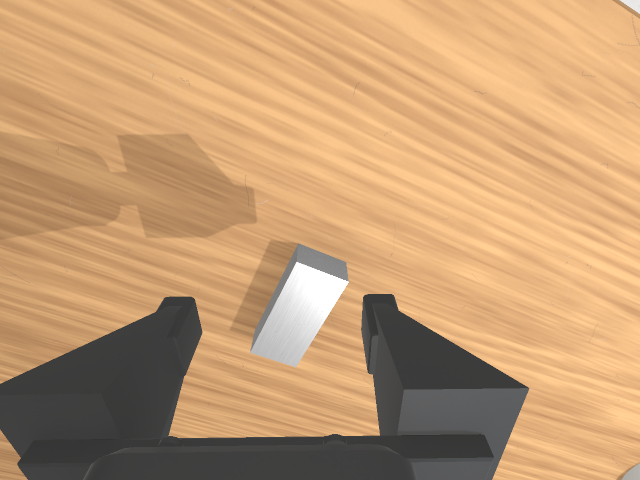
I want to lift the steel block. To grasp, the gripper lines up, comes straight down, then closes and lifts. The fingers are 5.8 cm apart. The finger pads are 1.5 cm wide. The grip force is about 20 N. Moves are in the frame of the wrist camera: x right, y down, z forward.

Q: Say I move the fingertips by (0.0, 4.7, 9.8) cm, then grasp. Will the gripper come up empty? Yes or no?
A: Yes

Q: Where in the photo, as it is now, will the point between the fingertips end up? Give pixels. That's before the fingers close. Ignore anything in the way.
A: (298, 356)

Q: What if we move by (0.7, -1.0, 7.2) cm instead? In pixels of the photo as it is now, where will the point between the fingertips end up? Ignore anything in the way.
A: (307, 269)

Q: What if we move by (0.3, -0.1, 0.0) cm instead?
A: (289, 310)

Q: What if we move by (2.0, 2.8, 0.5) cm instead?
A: (335, 386)
